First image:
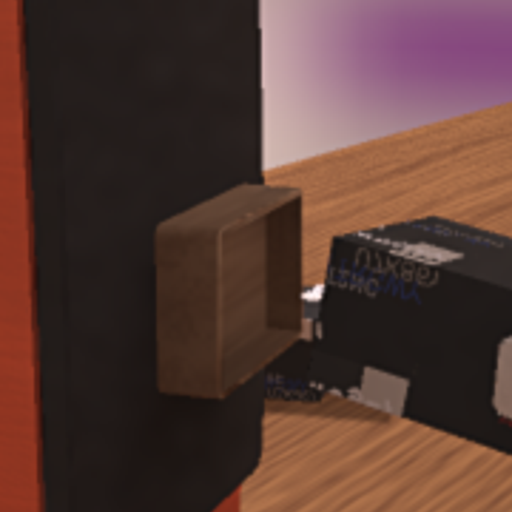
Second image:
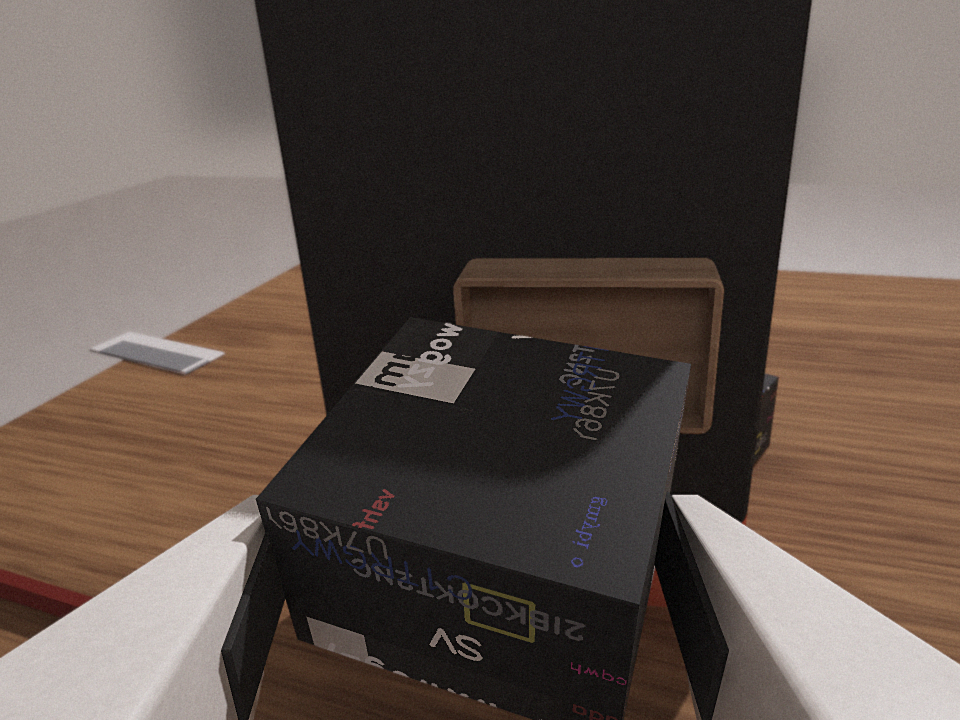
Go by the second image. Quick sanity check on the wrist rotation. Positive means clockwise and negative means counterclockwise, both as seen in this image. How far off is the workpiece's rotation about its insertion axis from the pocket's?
4°

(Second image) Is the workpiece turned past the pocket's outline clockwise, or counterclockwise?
clockwise

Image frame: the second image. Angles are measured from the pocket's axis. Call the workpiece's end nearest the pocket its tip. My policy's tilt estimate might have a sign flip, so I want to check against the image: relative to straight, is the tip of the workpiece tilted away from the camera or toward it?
The tip is tilted toward the camera.

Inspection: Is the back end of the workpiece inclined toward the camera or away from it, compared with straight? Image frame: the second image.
The back end is inclined 10° away from the camera.

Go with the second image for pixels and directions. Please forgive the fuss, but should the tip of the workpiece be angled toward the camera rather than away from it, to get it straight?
No

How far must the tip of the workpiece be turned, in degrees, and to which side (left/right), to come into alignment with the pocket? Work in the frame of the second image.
9 degrees, left

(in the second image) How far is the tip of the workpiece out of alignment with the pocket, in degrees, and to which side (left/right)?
9 degrees, right

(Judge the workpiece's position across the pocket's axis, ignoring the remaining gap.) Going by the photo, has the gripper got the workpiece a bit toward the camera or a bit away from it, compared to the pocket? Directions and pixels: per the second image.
A bit toward the camera, 1 mm.

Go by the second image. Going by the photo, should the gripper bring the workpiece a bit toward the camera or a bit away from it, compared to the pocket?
A bit away from the camera, 1 mm.

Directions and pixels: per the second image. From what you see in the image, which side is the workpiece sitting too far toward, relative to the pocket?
The left

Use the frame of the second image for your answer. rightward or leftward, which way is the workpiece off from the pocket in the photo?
leftward

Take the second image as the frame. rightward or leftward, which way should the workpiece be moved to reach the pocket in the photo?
rightward
